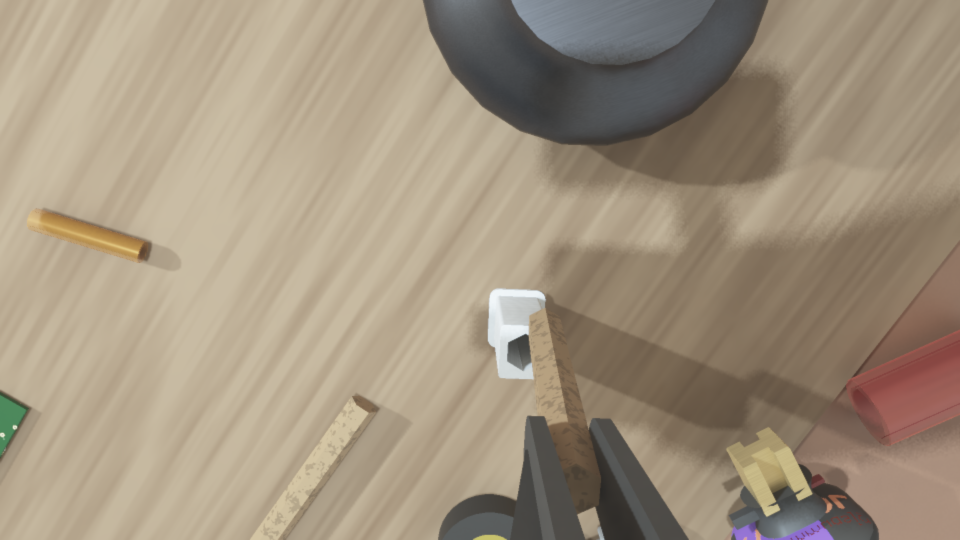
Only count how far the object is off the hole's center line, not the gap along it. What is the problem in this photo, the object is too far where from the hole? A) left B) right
B
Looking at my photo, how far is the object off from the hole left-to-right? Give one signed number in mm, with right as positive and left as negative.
+7.4 mm
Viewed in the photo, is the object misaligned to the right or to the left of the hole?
Right
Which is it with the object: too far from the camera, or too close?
Too close to the camera, 6.9 mm.
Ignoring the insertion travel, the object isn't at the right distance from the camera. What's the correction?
Move it farther from the camera.
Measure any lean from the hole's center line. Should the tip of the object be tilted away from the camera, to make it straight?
Yes
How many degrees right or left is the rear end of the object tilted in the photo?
3° left.
